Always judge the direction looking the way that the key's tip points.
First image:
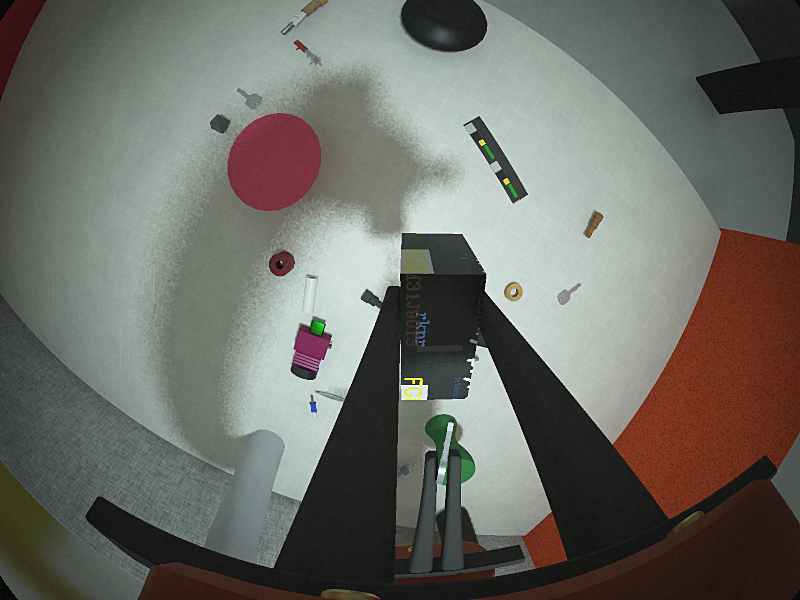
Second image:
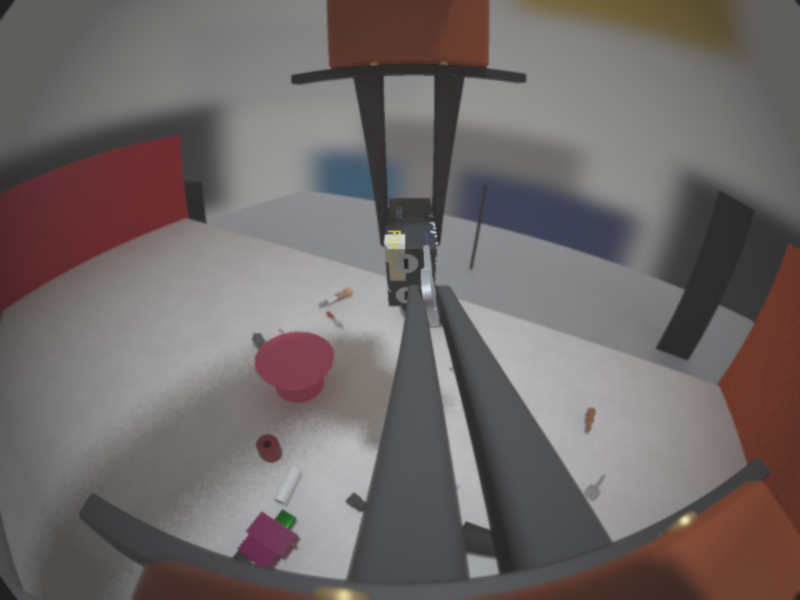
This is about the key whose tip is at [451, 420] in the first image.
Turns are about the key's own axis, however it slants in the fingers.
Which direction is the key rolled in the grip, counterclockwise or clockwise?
Counterclockwise

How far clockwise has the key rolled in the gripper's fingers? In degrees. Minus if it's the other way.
-15
